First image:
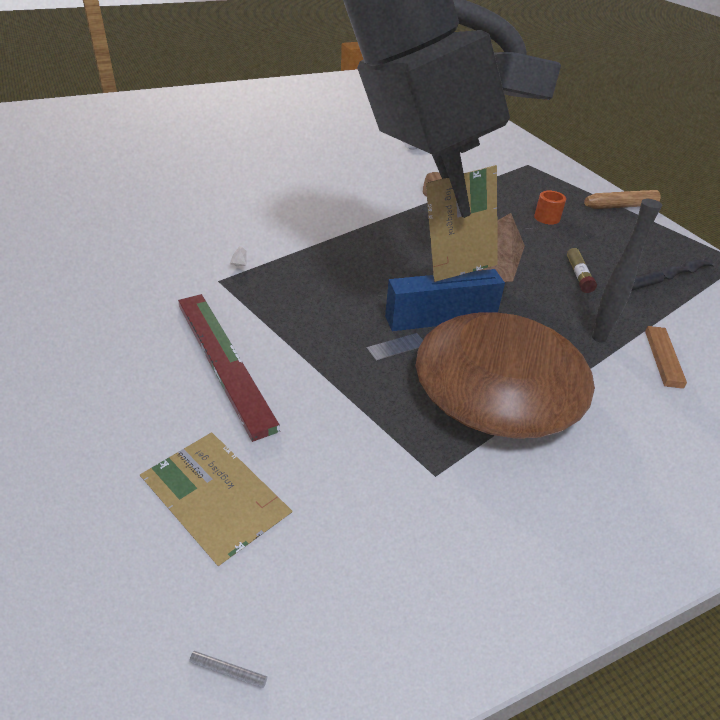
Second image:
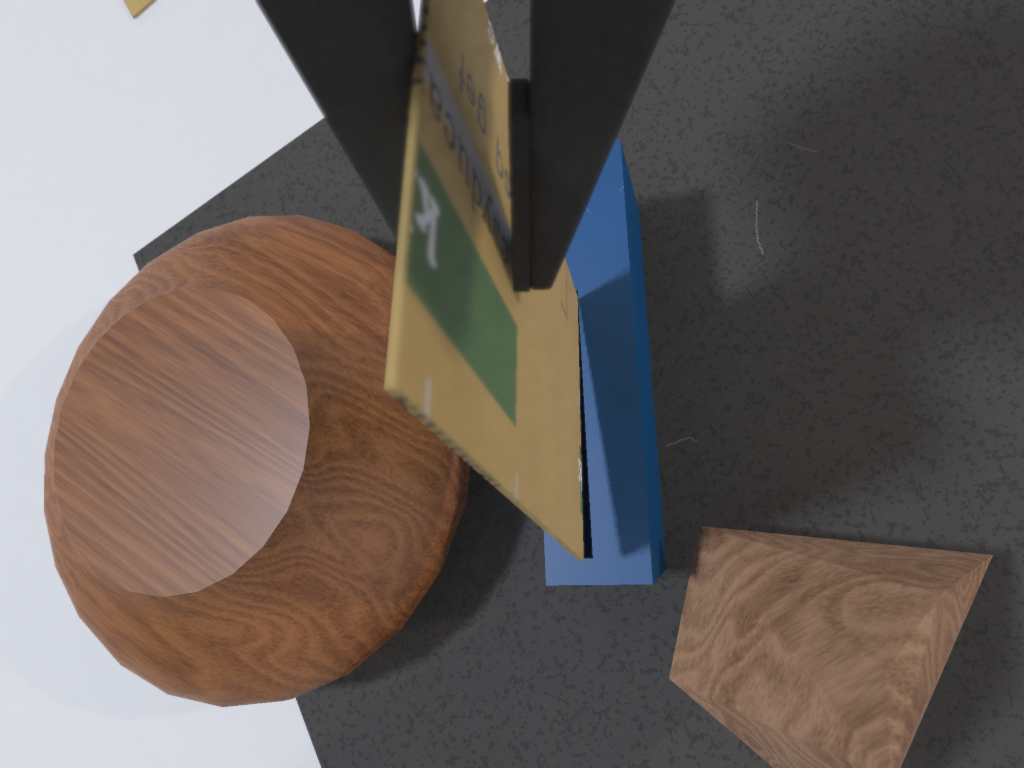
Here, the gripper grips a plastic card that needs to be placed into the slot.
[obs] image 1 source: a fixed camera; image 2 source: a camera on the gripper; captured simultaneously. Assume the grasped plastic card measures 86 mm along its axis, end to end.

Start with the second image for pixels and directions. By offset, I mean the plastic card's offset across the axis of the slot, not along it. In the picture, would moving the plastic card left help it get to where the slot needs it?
Yes

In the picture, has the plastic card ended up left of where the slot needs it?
No

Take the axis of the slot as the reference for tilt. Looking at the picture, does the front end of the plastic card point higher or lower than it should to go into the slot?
lower

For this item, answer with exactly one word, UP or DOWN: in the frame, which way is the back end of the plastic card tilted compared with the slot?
UP

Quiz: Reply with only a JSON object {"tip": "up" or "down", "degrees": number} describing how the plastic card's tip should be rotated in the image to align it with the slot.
{"tip": "up", "degrees": 11}

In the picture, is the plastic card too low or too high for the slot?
It's too low in the picture.

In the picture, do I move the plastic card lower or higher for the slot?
Move it higher in the picture.

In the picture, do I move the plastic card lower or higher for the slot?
Move it higher in the picture.

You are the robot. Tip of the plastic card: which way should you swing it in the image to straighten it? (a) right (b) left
a
